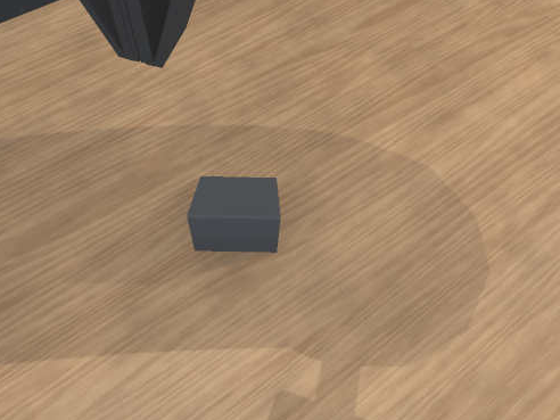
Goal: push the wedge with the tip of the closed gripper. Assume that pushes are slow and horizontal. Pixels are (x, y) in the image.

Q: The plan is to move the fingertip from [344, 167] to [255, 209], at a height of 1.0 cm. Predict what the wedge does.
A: It slides along with almost no turn.
